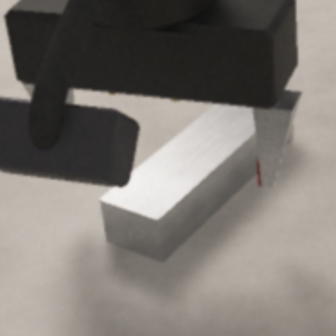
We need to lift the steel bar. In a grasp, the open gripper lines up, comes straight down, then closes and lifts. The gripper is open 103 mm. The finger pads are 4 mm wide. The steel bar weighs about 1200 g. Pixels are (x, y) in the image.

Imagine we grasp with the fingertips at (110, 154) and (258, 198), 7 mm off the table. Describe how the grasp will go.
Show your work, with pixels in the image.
Way in: clear.
The fingers overlap it by 21 mm from their tips.
Width at the pads: 38 mm
Once gripped, the pads press on it head-on.
Weight: about 1200 g
Center of mass: (204, 166), 5 mm horizontally from the middle of where it's gripped
The pads can hold that.
Answer: It's held firmly, and lifts cleanly.
